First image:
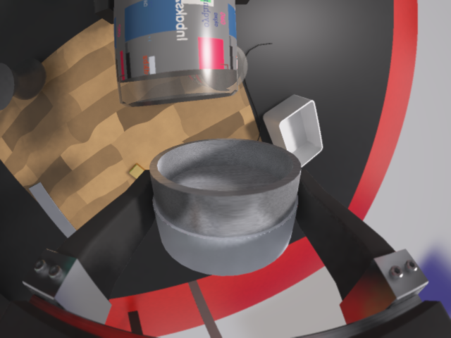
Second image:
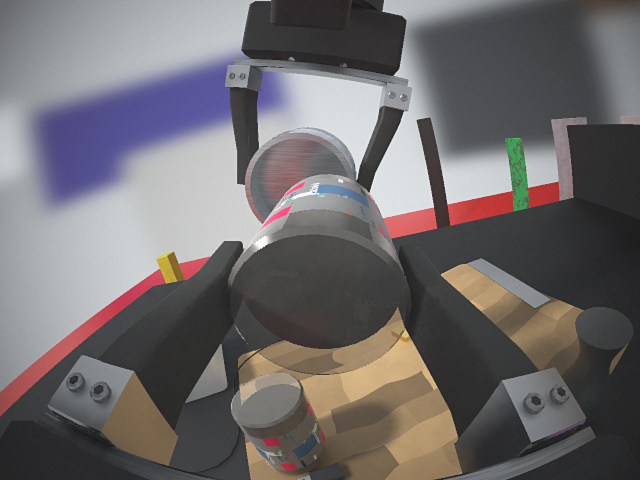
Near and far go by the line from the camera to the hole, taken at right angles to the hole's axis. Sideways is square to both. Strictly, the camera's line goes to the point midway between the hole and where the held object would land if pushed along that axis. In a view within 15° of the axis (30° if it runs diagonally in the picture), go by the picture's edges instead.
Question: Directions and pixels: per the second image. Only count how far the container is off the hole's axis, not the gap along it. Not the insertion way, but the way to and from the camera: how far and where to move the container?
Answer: 5 mm closer to the camera
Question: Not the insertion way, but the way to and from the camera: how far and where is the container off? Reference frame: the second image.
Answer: 5 mm too far from the camera
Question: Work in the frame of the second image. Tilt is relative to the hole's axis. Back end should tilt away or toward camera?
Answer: away
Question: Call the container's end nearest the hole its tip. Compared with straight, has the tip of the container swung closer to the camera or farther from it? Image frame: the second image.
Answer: farther
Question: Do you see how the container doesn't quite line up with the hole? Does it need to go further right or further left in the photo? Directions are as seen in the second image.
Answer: It needs to go further left.
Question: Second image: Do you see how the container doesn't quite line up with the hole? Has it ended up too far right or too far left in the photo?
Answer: It's ended up too far right.
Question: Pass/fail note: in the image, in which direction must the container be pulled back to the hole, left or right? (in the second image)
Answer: Left
